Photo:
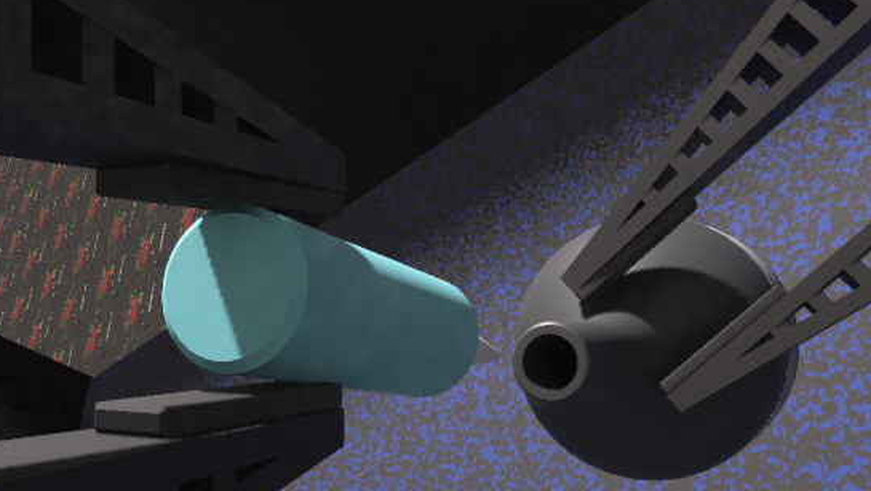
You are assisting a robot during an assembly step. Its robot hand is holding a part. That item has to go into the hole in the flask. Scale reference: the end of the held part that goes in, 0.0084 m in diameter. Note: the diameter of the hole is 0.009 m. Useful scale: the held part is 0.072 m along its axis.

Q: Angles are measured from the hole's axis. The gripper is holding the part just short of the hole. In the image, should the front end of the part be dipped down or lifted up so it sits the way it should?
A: up

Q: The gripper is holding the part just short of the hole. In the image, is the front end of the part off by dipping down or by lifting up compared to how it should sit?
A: down

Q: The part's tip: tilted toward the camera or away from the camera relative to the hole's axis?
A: Away

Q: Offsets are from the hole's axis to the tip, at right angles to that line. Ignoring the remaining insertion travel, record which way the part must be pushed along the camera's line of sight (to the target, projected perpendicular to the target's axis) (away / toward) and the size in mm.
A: Toward, 4.2 mm

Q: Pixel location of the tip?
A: (494,355)

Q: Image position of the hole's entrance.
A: (549,362)

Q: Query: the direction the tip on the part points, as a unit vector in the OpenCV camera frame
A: [0.43, 0.12, 0.89]

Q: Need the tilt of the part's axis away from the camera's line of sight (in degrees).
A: 19.0°

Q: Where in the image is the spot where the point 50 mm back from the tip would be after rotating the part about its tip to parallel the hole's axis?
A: (320,376)

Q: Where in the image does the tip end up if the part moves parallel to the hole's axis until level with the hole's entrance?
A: (522,352)
